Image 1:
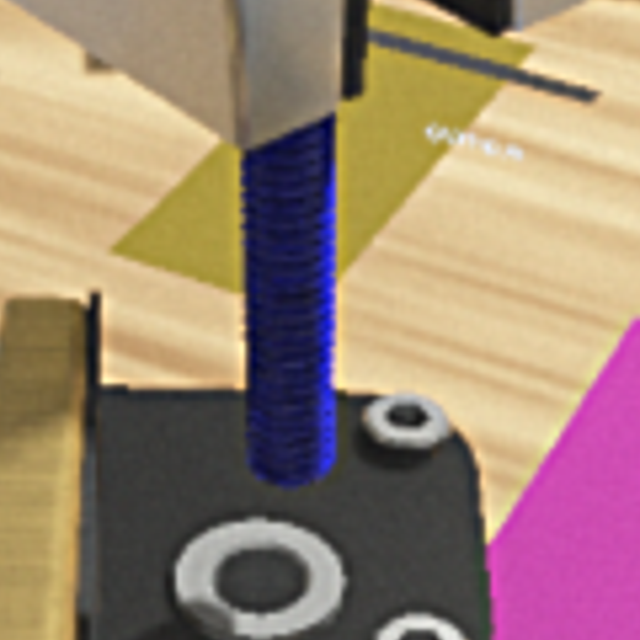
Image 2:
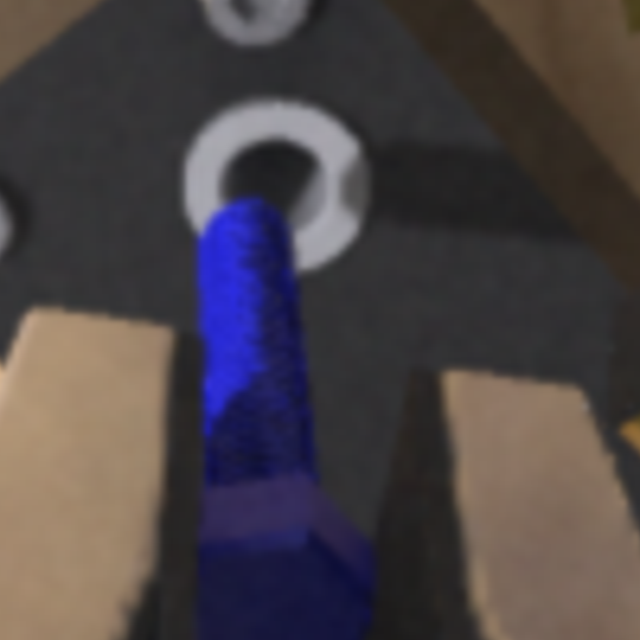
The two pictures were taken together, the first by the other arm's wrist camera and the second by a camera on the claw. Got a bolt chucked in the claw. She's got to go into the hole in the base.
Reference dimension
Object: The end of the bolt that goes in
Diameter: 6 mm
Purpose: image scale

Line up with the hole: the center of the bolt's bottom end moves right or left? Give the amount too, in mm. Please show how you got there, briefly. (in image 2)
Tip at [247, 243], hole at [276, 189]
Gap along the axis ≈ 10.2 mm
Pushed straight in, it lands at [248, 176]
Its miss has a component of 28.5 px left
Scale that way ≈ 15.64 px/mm
Offset = 28.5 / 15.64 = 1.8 mm
Answer: Right, 1.8 mm
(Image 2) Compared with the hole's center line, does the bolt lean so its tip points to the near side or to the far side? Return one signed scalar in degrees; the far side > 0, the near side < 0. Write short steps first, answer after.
If it were straight, the bolt would be seen about 25° from end-on
It's seen about 26° from end-on
Its tail end leans 26 - 25 = 1° to the far side, so its tip points to the near side
Answer: -1
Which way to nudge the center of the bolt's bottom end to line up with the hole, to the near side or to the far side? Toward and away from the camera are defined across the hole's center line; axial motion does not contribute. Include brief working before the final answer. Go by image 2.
Image 2: tip at [247, 243], hole at [276, 189]
Image 1: tip at [290, 461], hole at [259, 577]
Let g be the gap along the axis, d the offset away from image 2's camera, and s the offset to the right in image 2
s ≈ -1.8 mm
In image 2 it looks 3.2 mm out along the axis: 0.4 g + 0.92 d + 0.01 s = 3.2
In image 1 it looks 7.9 mm out along the axis: 0.72 g + 0.44 d - 0.53 s = 7.9
Solving: g = 10.2 mm, d = -0.9 mm
Answer: Far side
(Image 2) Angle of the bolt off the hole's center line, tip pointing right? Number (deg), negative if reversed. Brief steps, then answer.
Tip at [247, 243]
30 mm back along its center line: [262, 496]
If it were straight, that would be at [242, 489]
The difference has a component of 19.5 px right
At about 19.58 px/mm, that's 19.5 / 19.58 = 1.0 mm
Its tail end leans asin(1.0 / 30) = 2° that way, so its tip points left
Answer: -2
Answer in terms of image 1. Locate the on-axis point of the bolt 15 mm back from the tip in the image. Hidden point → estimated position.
[289, 284]
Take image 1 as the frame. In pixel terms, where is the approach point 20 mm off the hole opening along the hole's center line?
[265, 353]
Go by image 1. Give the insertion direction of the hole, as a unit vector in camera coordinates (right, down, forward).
[-0.02, 0.80, 0.60]
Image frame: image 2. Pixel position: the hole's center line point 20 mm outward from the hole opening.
[277, 329]
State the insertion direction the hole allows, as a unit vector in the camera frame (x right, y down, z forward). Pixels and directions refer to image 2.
[0.00, -0.45, 0.90]
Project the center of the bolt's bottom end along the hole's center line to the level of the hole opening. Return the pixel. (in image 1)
[286, 569]
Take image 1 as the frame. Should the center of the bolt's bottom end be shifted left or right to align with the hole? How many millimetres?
Left, 1.9 mm
